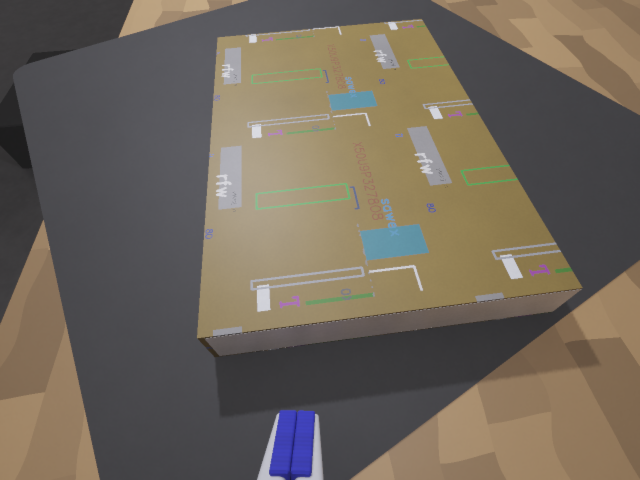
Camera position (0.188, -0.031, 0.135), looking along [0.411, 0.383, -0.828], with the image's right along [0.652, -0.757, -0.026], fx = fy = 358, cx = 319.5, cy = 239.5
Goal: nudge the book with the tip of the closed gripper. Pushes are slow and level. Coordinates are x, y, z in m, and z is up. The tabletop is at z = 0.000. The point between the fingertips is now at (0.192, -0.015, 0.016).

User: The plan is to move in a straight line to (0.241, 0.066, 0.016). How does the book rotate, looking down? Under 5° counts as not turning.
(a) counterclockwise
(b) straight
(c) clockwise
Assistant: c

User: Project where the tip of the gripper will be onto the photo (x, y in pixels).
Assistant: (238, 198)

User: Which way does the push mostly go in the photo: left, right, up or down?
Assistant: up

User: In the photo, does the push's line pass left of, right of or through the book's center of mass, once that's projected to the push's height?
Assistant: Left of it

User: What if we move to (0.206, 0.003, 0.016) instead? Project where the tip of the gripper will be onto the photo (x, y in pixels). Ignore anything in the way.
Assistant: (286, 351)

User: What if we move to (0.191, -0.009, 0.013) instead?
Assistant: (283, 414)
